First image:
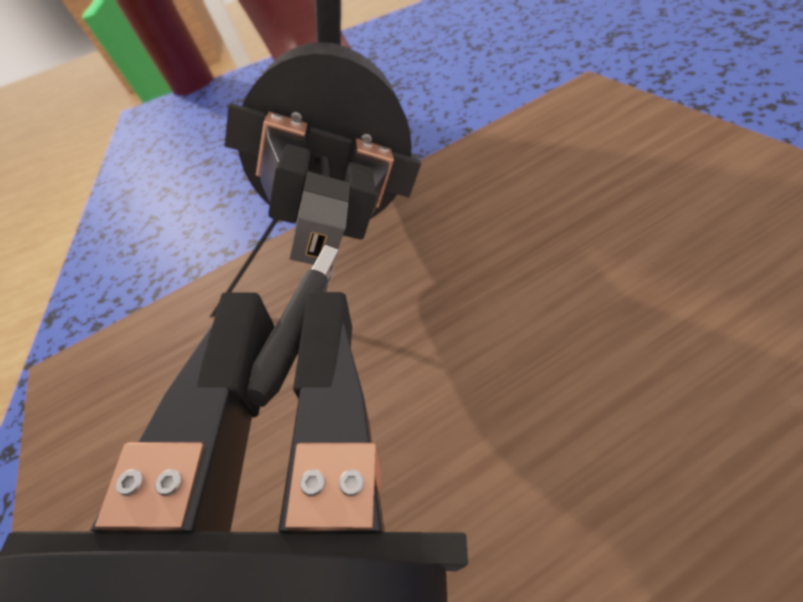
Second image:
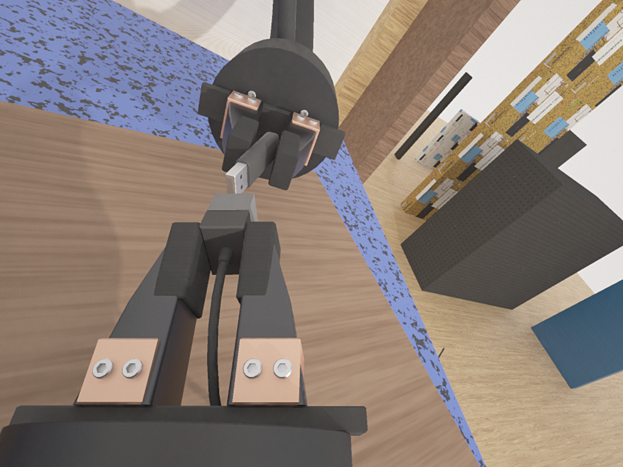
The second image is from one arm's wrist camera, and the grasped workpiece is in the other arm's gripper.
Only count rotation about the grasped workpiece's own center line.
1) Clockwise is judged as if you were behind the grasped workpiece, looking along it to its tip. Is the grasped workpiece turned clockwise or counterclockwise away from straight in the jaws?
clockwise
